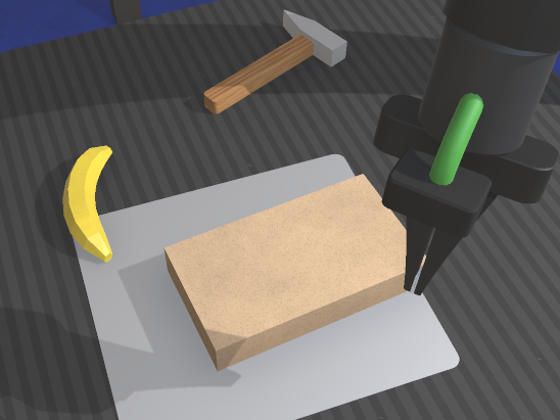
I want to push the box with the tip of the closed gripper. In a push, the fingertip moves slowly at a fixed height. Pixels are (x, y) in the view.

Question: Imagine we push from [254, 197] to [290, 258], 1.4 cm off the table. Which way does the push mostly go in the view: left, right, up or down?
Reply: down

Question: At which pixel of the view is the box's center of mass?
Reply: [295, 266]

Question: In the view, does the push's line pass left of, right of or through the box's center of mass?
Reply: Through it

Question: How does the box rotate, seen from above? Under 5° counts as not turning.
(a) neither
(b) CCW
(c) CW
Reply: a
